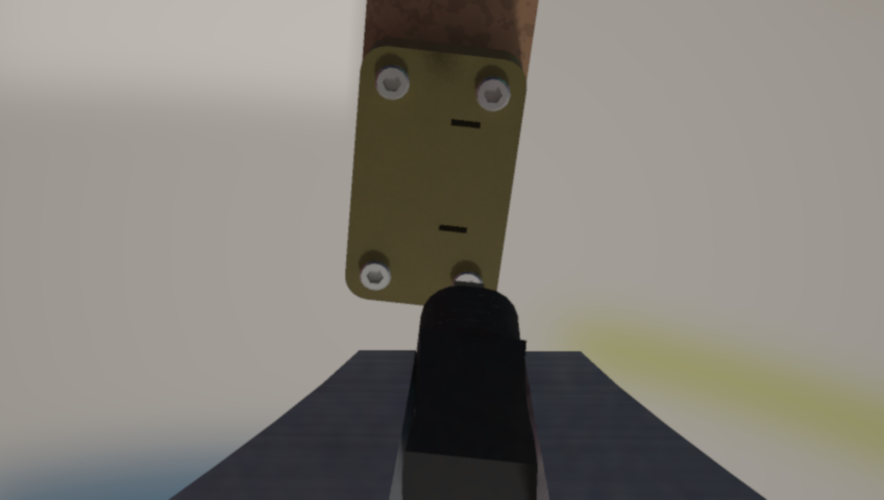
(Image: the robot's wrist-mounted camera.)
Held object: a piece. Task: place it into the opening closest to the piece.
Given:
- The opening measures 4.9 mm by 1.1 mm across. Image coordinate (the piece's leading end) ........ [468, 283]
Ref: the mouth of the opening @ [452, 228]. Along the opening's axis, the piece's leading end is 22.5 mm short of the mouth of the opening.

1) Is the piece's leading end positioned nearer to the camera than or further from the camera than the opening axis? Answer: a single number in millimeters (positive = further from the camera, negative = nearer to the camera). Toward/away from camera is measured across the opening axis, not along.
0.4
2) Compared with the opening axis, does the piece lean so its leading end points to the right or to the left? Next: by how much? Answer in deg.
0°
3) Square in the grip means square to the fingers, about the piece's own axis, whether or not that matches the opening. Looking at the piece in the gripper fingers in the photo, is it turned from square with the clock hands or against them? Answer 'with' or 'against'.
with
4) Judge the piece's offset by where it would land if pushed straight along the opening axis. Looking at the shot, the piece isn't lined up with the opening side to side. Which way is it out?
Right
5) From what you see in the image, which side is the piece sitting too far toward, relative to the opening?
The right
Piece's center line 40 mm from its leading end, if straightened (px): [471, 437]
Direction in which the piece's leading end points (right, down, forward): [0.03, -0.38, 0.92]
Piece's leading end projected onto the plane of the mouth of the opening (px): [467, 230]
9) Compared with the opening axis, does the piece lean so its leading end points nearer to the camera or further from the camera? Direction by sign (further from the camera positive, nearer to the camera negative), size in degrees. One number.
0
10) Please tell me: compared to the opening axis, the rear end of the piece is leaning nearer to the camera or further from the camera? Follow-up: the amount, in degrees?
0°
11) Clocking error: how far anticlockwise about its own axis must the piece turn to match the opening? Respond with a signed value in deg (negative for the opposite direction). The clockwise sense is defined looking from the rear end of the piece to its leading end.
-1
